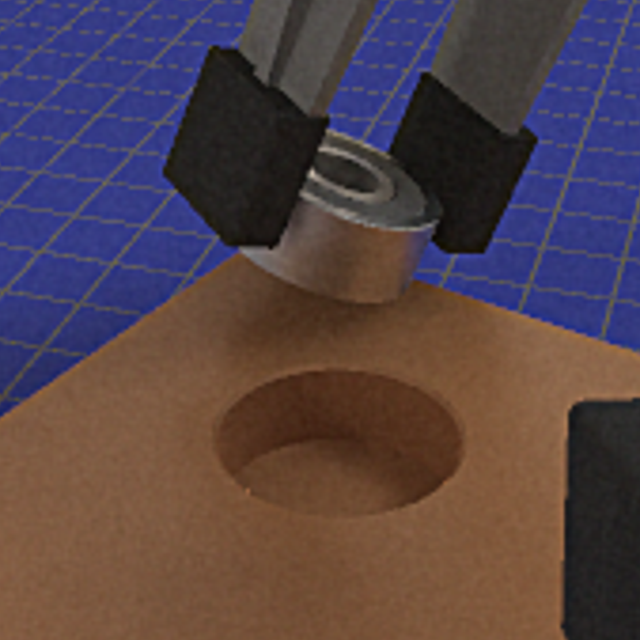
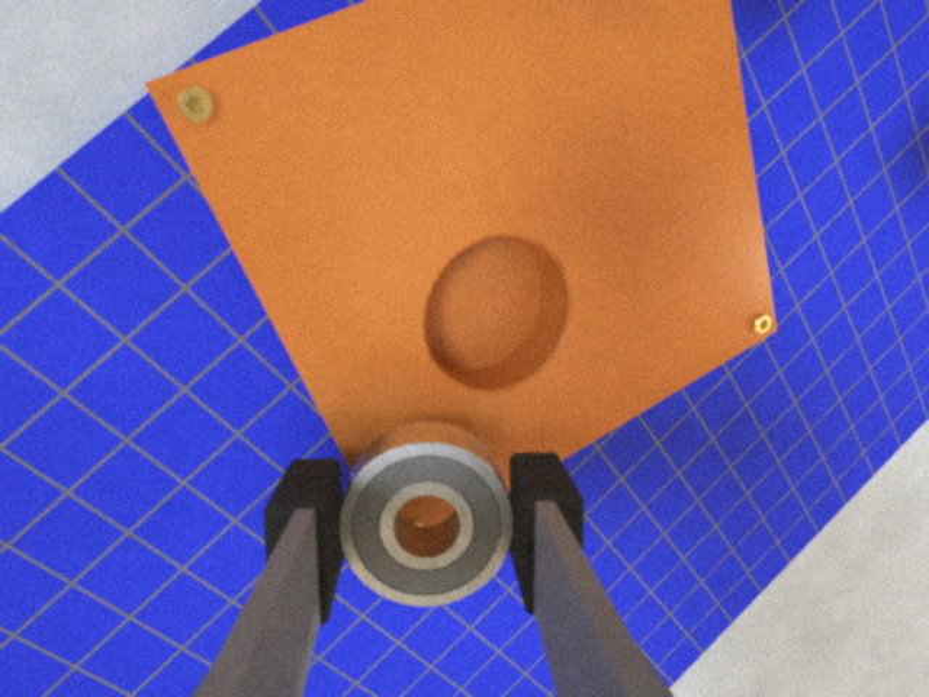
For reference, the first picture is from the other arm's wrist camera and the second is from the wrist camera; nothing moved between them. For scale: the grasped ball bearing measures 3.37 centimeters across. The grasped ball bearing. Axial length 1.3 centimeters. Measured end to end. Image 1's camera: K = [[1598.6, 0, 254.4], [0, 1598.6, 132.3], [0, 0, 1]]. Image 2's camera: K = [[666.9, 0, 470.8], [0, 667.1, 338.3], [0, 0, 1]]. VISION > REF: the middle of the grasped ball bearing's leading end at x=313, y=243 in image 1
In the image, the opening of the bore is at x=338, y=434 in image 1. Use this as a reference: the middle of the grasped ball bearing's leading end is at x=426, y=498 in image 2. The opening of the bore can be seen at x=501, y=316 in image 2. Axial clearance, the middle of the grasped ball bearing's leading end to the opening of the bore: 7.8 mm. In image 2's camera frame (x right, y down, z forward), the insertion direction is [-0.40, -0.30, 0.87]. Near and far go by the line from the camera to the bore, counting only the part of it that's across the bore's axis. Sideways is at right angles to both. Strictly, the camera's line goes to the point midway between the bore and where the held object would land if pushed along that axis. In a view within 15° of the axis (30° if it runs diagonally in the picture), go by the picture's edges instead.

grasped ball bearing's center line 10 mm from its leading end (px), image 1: x=335, y=190
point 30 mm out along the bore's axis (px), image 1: x=339, y=248
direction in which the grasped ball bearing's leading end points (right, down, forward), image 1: [-0.35, 0.87, 0.36]
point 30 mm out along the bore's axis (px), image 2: x=576, y=363
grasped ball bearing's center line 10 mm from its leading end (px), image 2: x=426, y=518
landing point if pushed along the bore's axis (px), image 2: x=414, y=480
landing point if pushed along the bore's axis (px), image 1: x=313, y=284
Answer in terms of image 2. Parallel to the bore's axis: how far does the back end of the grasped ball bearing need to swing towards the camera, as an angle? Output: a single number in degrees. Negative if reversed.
-20
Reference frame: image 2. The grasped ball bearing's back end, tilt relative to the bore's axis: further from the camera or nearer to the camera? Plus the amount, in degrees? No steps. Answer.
20° nearer
